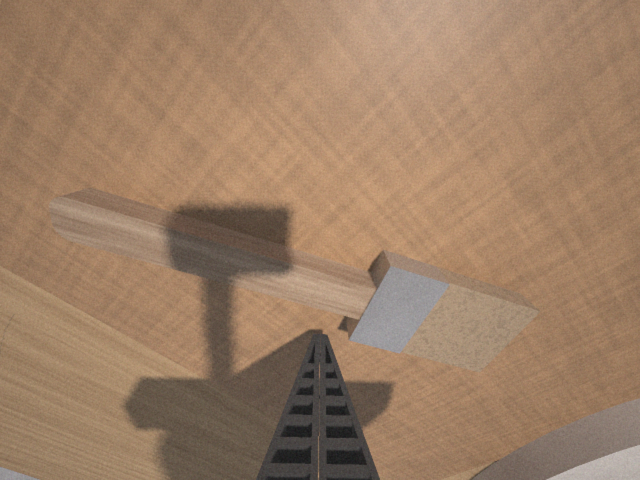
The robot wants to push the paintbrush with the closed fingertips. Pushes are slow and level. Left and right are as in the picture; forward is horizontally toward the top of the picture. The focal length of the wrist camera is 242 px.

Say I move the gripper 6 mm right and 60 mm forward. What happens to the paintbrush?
It slides, and turns clockwise by about 20° (seen from above).

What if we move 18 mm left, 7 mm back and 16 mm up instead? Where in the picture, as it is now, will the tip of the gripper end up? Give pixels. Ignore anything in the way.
[280, 386]

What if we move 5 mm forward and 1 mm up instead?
[320, 340]

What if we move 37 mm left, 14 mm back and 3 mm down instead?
[252, 358]

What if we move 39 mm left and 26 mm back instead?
[250, 377]
